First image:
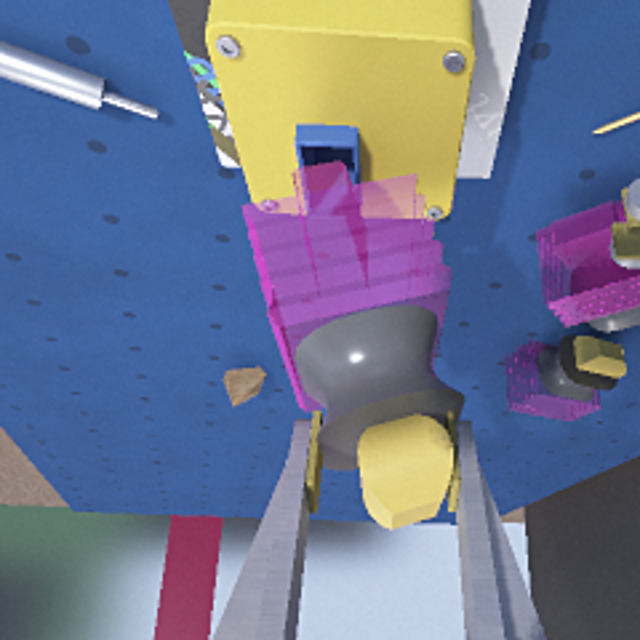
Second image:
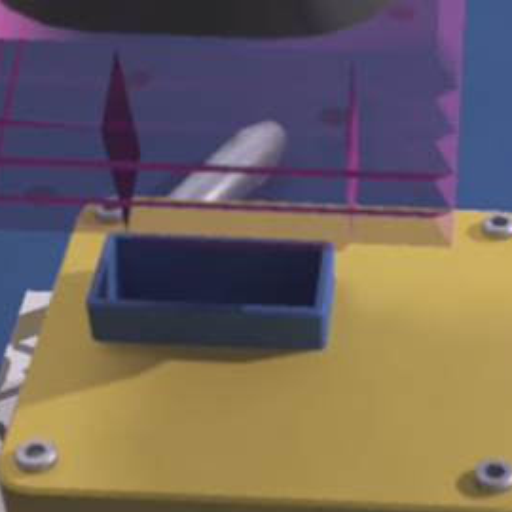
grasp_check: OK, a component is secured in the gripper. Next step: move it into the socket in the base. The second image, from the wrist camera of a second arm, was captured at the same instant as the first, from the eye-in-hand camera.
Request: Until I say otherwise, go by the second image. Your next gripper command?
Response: Tilt the component's back end 3.0° to the right and 16.0° further from the camera, pivoting on its tip. Move the component 5.4 mm to the left and 0.8 mm nearer to the camera. Then slide it straight in.
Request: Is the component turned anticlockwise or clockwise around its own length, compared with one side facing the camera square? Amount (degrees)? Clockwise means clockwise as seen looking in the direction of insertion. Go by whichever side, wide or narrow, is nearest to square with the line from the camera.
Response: clockwise, 12.6°
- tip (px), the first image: (321, 198)
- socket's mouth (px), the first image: (330, 184)
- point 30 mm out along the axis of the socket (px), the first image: (325, 270)
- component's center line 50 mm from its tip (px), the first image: (367, 352)
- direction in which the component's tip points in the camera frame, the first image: [-0.31, -0.89, 0.35]
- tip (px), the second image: (246, 210)
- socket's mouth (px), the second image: (212, 271)
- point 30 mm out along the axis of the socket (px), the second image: (194, 85)
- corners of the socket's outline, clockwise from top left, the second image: (114, 236), (324, 244), (315, 307), (95, 298)
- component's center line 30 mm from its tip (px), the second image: (223, 57)
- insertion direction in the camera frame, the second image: [-0.01, 0.71, 0.71]
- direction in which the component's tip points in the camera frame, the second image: [0.00, 0.48, 0.88]
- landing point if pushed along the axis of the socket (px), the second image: (250, 265)
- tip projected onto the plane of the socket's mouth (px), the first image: (323, 171)
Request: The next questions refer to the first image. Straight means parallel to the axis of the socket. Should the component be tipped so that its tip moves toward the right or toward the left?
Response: Its tip should move toward the right.
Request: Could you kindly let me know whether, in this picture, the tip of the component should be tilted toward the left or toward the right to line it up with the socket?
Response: The tip should be tilted toward the right.
